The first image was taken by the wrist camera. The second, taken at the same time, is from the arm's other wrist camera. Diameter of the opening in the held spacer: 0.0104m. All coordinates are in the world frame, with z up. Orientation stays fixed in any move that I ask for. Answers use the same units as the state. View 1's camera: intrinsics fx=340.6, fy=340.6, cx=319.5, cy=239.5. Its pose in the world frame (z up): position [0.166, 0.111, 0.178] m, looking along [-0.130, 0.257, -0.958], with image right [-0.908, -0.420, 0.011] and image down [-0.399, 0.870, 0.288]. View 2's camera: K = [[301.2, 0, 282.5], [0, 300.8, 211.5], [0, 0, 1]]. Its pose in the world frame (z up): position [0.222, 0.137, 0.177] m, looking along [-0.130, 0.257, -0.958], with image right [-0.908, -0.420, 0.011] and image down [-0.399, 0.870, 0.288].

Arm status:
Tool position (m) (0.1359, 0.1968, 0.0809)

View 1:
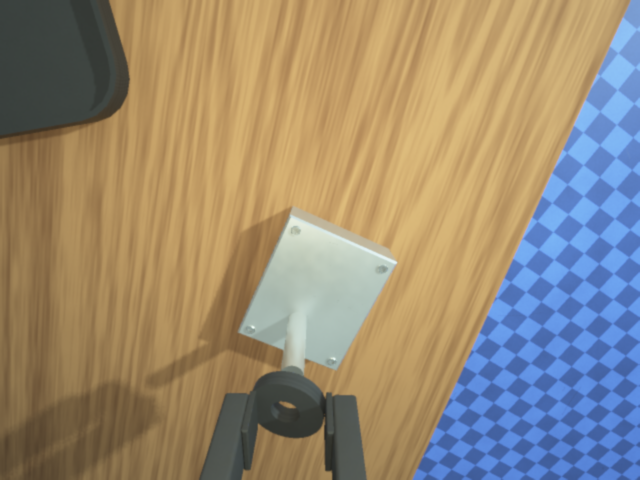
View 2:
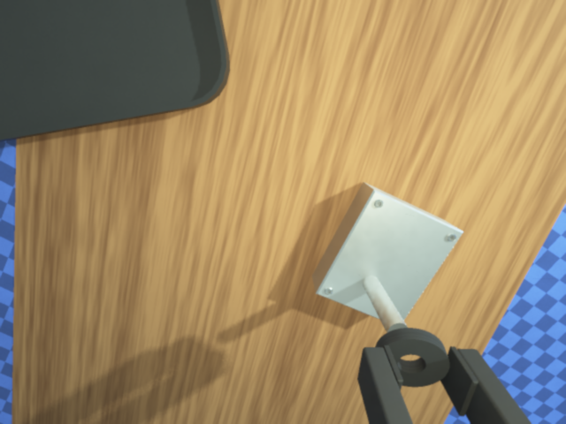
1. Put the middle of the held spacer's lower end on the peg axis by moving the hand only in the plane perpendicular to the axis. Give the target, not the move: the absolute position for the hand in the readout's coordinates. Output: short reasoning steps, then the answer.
Now at (0.1359, 0.1968, 0.0809)
Move by (0.0001, -0.0002, 0.0000)
x: 0.1359 + 0.0001 = 0.1360
y: 0.1968 - 0.0002 = 0.1966
z: 0.0809 + 0.0000 = 0.0809
Answer: (0.1360, 0.1966, 0.0809)
